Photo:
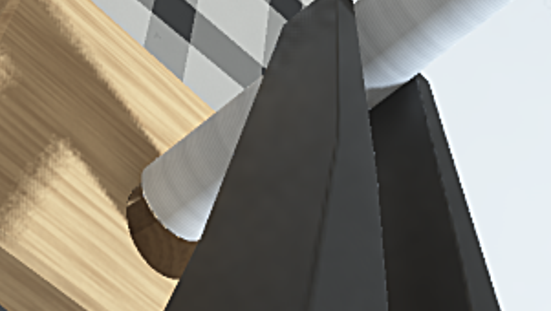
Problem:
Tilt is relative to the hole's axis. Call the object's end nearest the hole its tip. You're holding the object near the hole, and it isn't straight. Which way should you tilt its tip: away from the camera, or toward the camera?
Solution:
away
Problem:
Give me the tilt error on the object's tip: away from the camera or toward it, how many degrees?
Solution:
Toward the camera, 9°
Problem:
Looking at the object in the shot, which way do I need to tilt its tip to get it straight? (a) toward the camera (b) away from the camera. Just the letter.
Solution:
b
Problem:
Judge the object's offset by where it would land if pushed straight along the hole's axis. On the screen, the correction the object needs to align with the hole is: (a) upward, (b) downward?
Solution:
(b) downward
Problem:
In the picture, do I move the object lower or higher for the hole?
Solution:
Move it lower in the picture.
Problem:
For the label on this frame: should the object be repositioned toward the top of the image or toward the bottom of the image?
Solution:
Bottom
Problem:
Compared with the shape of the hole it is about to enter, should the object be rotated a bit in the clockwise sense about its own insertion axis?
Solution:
No
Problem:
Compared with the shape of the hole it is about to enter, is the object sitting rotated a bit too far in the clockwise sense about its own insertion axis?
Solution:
Yes
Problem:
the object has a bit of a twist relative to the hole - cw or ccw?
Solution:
cw
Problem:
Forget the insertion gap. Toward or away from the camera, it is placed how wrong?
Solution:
Too far away from the camera
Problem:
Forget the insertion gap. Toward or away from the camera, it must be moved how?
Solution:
Toward the camera
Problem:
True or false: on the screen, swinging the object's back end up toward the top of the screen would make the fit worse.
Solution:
True
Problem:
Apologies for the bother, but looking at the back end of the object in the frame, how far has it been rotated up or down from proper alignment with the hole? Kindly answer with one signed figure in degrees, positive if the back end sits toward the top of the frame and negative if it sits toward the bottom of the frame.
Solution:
+7°
